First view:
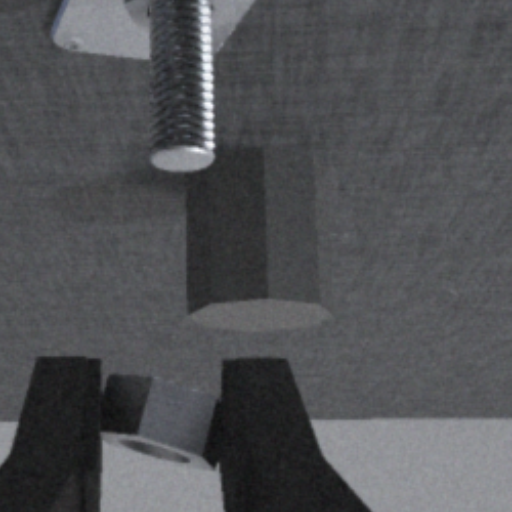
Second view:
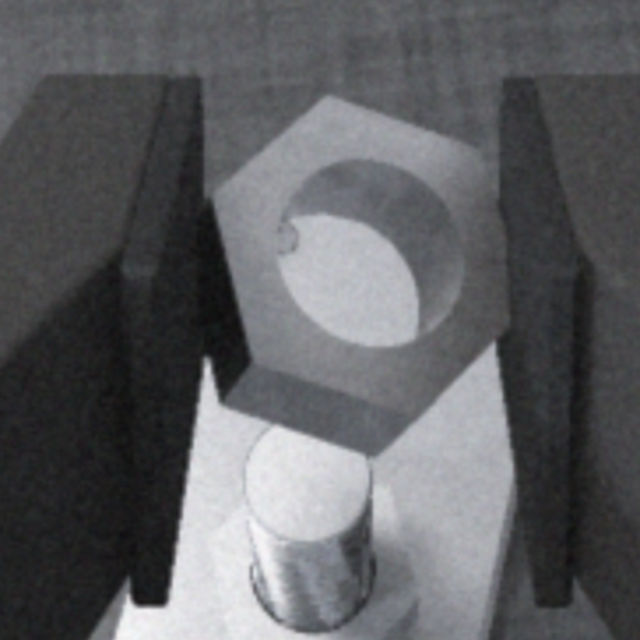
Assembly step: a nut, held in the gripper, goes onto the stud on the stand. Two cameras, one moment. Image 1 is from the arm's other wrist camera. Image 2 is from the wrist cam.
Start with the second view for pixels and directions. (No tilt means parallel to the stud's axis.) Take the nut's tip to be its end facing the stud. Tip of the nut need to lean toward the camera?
Yes
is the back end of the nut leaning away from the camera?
no
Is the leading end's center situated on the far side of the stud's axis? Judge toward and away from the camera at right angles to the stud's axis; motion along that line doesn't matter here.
No
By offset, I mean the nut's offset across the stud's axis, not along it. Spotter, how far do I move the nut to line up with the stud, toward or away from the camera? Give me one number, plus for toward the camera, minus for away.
-1 mm
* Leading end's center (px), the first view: (169, 393)
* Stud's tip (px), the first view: (182, 161)
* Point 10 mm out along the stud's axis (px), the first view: (182, 213)
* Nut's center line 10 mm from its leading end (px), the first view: (154, 450)
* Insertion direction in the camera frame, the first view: [0.01, -0.96, 0.29]
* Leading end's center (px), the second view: (331, 301)
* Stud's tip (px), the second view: (307, 477)
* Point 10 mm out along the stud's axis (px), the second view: (304, 441)
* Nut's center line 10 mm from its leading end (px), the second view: (370, 251)
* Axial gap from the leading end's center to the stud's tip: 43 mm
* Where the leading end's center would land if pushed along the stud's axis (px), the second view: (335, 484)
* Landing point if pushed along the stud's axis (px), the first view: (168, 159)
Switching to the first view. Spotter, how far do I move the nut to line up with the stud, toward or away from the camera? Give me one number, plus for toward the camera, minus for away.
-1 mm
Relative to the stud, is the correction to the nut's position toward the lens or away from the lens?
Away from the lens
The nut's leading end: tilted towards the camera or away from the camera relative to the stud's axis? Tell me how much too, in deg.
Away, 3°
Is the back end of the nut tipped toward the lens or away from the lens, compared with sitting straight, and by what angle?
Toward the lens, 3°
